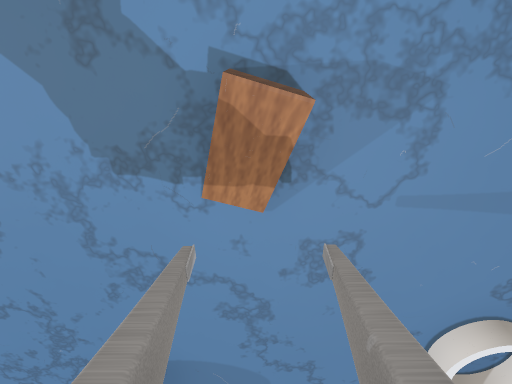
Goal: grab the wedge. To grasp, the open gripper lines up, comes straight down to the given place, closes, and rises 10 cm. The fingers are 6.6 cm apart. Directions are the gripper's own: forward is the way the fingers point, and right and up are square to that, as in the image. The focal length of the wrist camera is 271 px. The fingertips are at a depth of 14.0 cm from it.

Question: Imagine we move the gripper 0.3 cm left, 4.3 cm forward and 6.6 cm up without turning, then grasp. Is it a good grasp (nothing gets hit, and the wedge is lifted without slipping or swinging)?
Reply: Yes.
